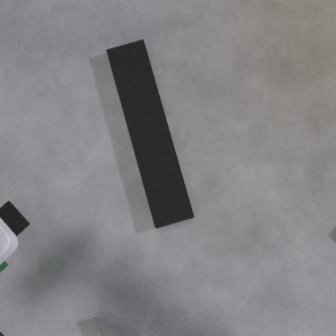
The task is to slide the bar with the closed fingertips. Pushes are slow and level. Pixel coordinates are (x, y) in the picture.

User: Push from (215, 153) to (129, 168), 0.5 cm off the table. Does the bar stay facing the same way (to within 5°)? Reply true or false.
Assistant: false
